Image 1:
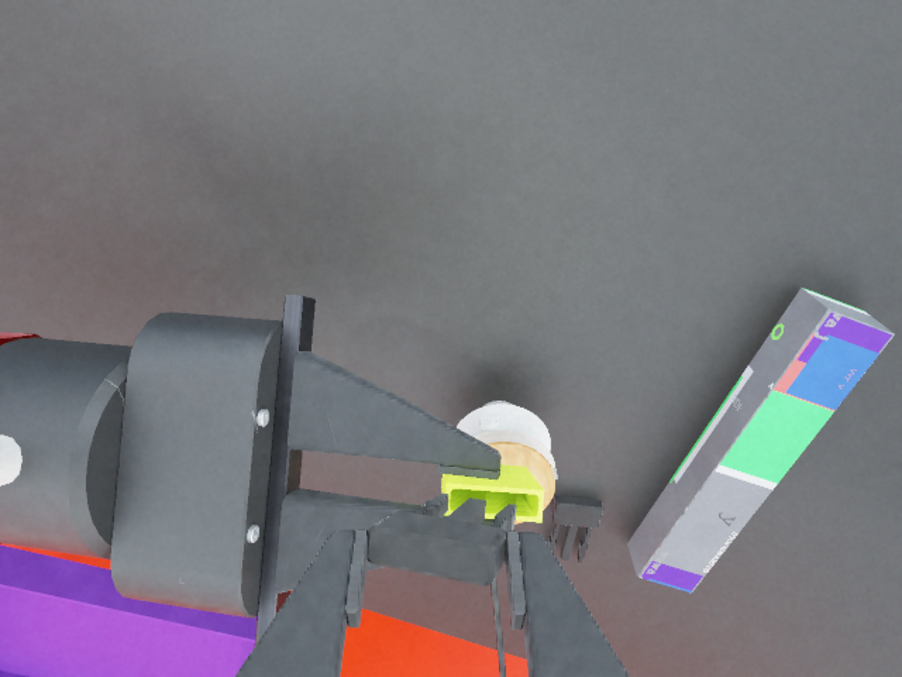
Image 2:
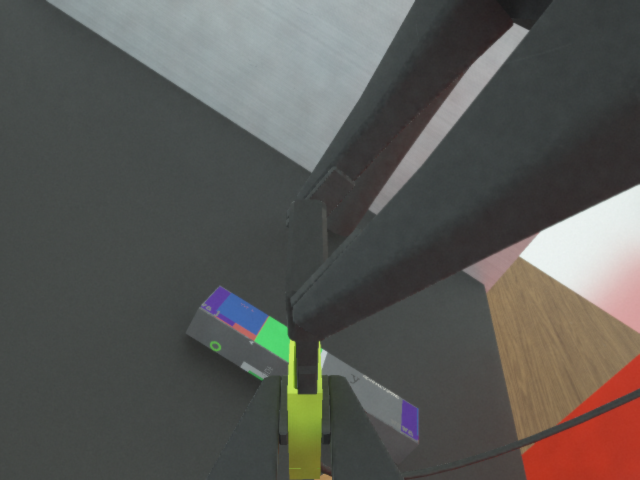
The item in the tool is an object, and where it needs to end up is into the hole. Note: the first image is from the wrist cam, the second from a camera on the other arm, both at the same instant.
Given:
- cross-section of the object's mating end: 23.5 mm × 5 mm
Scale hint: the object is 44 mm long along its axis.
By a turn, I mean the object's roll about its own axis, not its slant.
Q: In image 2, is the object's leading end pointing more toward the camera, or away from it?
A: Away
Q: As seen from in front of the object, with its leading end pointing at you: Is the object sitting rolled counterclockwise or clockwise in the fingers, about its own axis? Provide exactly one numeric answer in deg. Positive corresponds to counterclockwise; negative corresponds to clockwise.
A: +5
